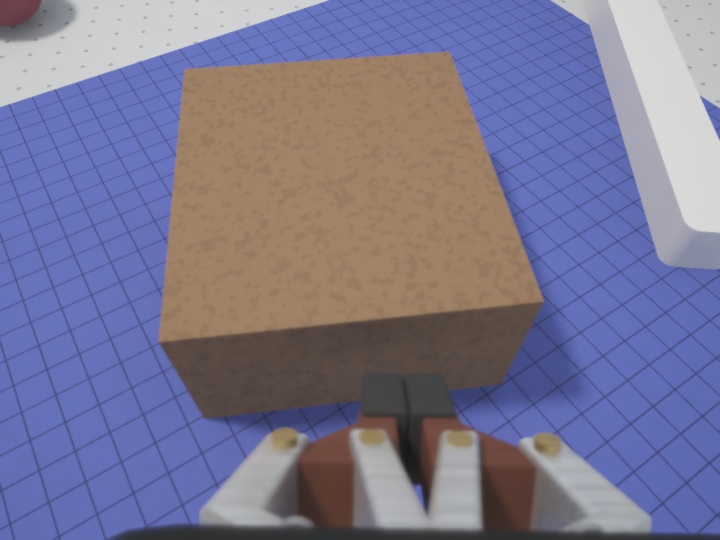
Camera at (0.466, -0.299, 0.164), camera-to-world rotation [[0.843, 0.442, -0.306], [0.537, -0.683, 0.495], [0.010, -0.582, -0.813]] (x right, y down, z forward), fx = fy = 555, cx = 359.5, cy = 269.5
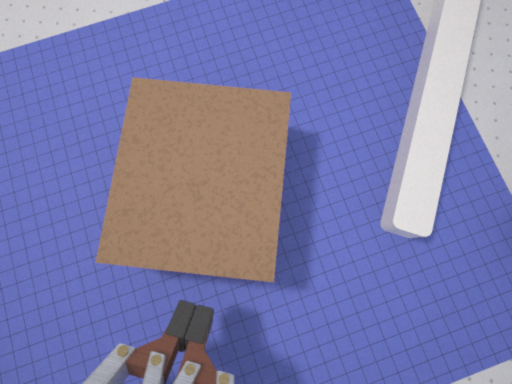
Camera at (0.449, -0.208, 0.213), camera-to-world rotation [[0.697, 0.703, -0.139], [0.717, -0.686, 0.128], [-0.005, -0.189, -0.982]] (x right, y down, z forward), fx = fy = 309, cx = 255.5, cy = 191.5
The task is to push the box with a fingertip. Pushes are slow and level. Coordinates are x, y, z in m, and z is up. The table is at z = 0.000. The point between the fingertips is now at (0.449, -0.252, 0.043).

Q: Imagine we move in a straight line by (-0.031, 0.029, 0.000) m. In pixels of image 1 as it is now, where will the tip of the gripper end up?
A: (357, 261)

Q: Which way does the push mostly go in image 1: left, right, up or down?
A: up

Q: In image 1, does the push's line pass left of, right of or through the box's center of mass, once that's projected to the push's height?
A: Through it

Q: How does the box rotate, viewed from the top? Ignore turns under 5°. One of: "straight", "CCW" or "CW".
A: straight

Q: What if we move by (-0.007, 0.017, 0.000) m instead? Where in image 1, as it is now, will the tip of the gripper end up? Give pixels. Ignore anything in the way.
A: (411, 337)

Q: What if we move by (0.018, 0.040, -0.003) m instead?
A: (538, 320)

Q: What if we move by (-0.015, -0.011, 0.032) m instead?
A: (312, 341)
